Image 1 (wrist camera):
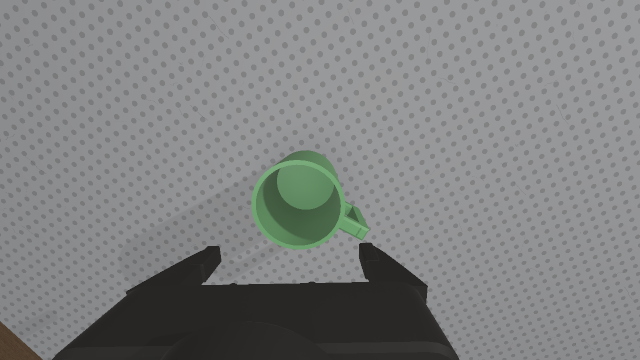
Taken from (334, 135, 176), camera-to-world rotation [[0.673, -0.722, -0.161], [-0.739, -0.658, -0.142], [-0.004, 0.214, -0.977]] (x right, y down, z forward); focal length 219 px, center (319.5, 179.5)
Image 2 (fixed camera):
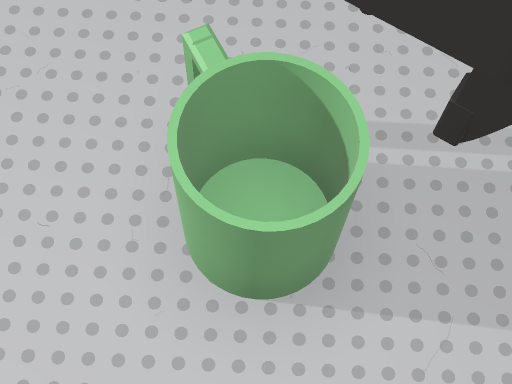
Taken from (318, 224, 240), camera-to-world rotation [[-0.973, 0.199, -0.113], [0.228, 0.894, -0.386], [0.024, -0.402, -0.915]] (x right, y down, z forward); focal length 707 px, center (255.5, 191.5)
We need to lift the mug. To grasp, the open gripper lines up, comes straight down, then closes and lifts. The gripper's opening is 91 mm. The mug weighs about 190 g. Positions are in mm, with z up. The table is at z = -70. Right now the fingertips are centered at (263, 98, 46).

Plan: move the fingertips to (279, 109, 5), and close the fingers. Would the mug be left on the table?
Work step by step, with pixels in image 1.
Open fingertips: (243, 206) and (354, 203)
Their height above the table: 75 mm
Way in: clear.
The fingers overlap it by 12 mm from their tips.
Width at the pads: 70 mm
Once gripped, the pads press on it head-on.
Weight: about 190 g
Center of mass: (308, 193), 9 mm horizontally from the middle of where it's gripped
The pads can hold that.
Answer: No.

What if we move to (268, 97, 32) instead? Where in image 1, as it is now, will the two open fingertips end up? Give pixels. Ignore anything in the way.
(234, 240) and (360, 237)

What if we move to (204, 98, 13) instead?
(196, 279) and (302, 277)

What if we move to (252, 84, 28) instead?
(237, 261) and (357, 259)

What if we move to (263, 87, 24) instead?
(245, 247) and (364, 244)
